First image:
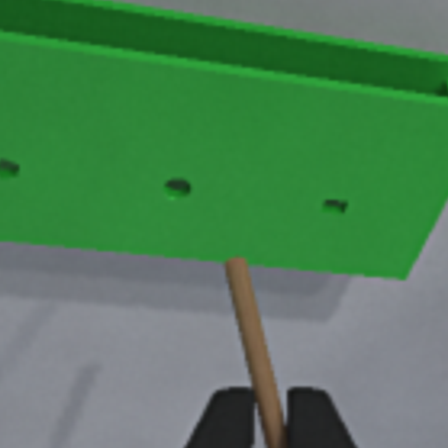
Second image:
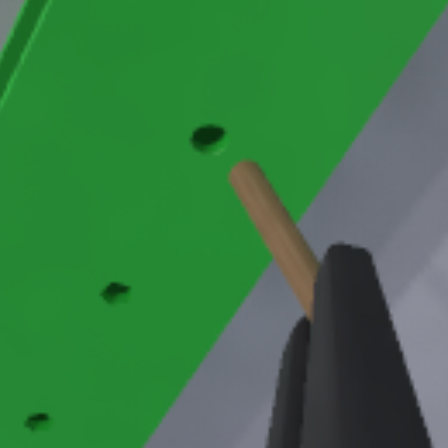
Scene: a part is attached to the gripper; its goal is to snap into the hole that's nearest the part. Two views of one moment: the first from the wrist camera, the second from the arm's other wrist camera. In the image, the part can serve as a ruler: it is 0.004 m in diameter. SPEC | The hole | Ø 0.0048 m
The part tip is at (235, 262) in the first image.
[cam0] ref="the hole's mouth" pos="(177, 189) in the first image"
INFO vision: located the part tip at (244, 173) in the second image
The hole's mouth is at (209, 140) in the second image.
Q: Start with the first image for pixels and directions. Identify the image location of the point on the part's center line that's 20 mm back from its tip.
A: (258, 363)
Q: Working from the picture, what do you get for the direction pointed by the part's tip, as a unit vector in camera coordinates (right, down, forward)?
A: [-0.21, -0.88, 0.42]
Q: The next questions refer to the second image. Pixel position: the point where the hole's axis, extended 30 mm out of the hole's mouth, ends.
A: (233, 292)
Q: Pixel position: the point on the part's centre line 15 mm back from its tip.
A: (287, 245)
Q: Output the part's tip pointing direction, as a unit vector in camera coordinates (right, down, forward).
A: [-0.38, -0.59, 0.71]
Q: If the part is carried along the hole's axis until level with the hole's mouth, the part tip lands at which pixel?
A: (227, 84)
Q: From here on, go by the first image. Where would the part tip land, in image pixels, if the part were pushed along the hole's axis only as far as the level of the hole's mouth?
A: (227, 187)
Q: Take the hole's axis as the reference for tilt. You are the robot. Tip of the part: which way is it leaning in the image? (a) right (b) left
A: b
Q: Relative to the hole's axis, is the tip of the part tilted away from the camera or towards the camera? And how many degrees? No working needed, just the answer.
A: 11 degrees towards
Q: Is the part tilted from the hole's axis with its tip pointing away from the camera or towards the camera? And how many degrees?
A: 11 degrees towards
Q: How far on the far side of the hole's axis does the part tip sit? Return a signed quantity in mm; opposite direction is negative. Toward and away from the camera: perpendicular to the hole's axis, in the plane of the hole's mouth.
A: 0.4
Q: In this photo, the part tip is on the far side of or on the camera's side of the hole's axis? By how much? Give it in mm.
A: 0.4 mm to the far side
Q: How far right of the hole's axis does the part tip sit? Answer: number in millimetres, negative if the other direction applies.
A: 9.2
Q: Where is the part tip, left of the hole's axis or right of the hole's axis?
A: right
